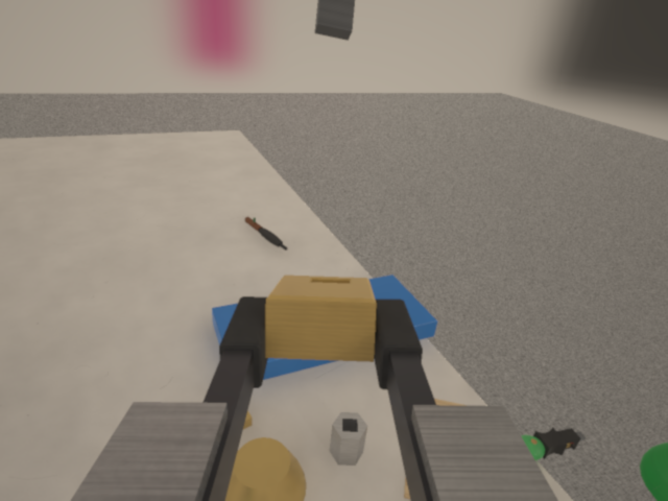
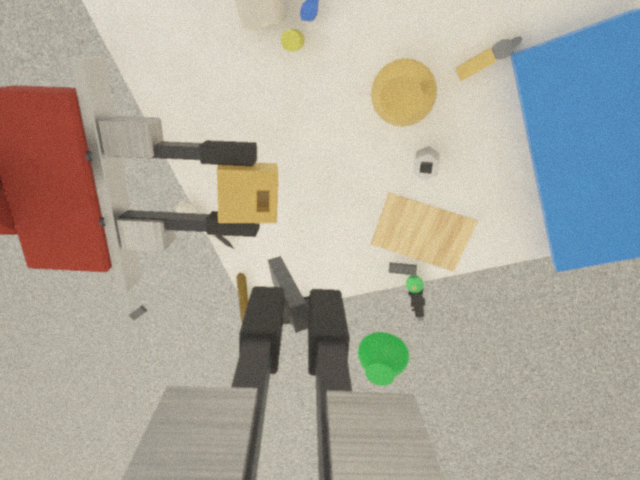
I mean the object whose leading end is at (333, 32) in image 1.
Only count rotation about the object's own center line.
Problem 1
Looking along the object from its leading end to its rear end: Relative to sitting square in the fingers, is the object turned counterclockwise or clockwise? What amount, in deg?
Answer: clockwise, 11 degrees
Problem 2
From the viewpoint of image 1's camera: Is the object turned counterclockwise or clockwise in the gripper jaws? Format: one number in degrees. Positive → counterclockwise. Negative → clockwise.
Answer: -11
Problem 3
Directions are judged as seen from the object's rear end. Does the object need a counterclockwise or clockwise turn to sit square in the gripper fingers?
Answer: clockwise
